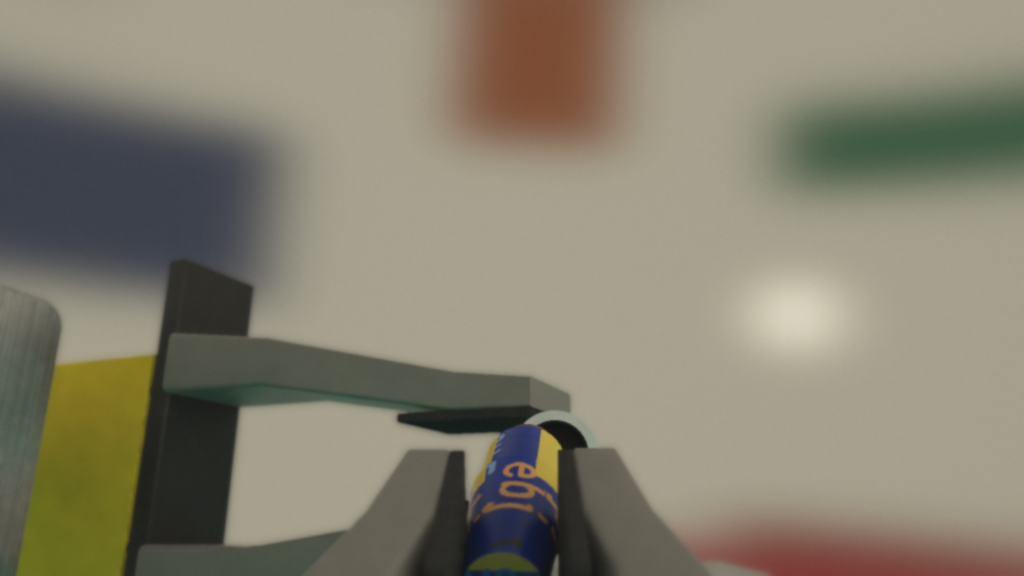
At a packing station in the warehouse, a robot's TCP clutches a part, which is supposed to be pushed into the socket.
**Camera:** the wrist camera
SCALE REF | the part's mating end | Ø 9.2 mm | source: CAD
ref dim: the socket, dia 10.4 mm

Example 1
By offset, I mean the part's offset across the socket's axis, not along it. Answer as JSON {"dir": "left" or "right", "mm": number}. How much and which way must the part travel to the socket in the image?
{"dir": "right", "mm": 4}

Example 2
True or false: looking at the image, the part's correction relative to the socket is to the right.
True

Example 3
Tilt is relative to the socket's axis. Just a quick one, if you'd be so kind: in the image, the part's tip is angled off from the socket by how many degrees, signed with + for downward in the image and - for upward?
-25°

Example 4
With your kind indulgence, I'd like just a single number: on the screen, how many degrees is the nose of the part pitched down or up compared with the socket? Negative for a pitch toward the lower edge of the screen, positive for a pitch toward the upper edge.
+25°

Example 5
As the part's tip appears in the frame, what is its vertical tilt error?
Tip tilted up
